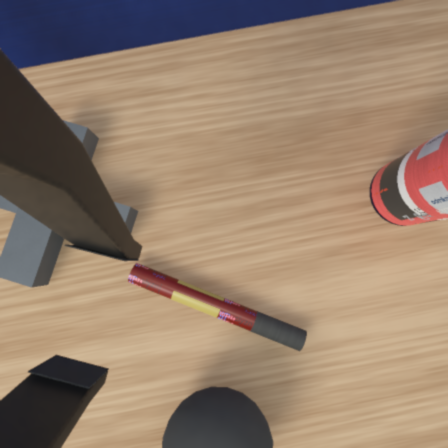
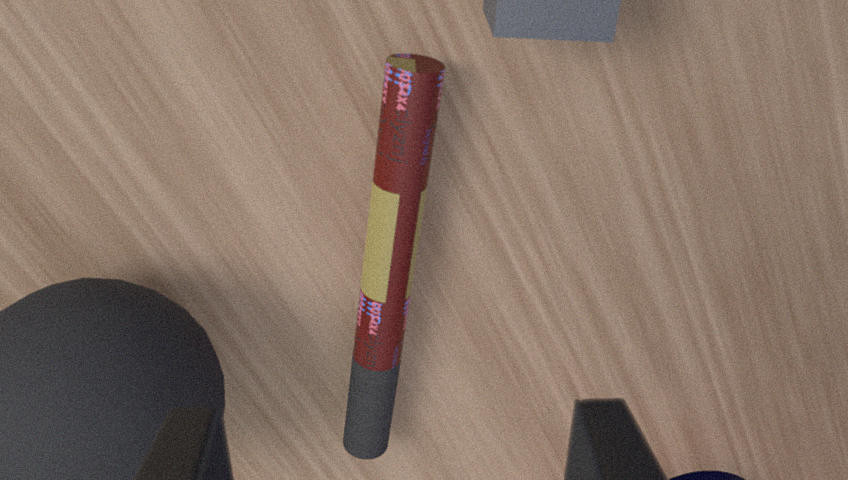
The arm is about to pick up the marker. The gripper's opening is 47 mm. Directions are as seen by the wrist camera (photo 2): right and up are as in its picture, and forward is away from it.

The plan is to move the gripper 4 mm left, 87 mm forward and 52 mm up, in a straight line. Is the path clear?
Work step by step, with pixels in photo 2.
Path of the gripper's tip: (400, 465) to (396, 160)
Height above the table: 132 mm to 31 mm
Nothing is in the way.
Answer: Yes
